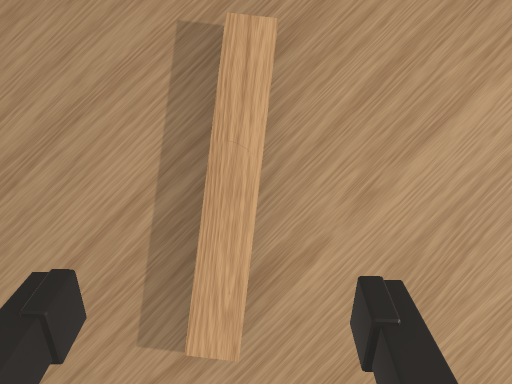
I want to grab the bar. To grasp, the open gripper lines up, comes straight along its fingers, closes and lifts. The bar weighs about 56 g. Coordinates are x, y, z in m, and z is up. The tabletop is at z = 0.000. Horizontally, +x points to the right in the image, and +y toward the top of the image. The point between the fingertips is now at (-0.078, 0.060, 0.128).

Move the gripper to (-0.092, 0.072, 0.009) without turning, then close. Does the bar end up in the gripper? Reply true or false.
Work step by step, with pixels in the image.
Open fingertips: (151, 224) and (277, 227)
Their height above the table: 0.009 m
Way in: clear.
The fingers overlap it by 0.013 m from their tips.
Width at the pads: 0.032 m
Once gripped, the pads press on it about 5° from head-on.
Weight: about 56 g
Center of mass: (233, 185)
The pads can hold that.
Answer: true

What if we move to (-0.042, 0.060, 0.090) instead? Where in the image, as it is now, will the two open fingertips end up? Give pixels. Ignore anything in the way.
(228, 270) and (427, 275)

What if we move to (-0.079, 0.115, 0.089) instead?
(127, 119) and (322, 123)
